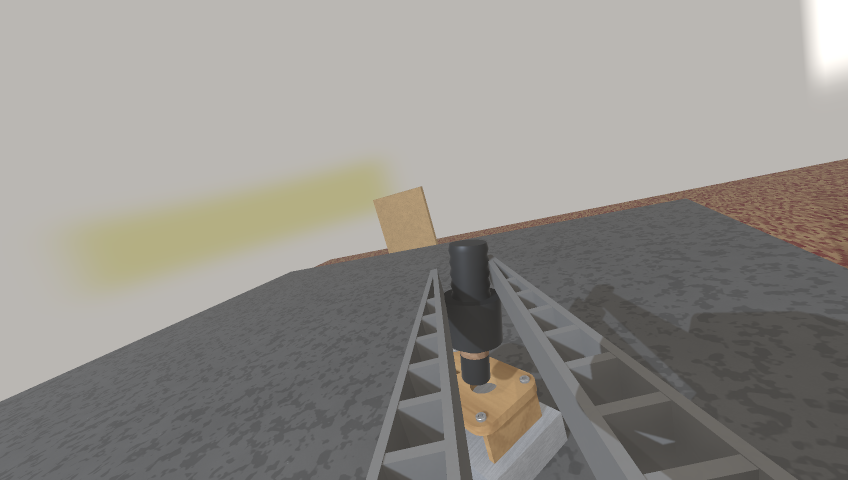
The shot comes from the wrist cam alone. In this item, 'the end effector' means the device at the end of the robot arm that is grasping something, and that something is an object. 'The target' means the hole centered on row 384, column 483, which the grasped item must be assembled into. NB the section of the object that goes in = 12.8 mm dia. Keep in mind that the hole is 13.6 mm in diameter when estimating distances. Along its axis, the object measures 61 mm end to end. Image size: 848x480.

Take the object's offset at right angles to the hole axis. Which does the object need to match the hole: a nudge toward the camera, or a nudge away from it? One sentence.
It needs a nudge away from the camera.
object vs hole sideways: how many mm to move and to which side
2.5 mm, right
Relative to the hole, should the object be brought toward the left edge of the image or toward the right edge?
It should be brought toward the right edge.
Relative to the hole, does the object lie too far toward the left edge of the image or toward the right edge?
It lies too far toward the left edge.
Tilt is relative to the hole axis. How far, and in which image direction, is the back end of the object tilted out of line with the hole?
11° to the right
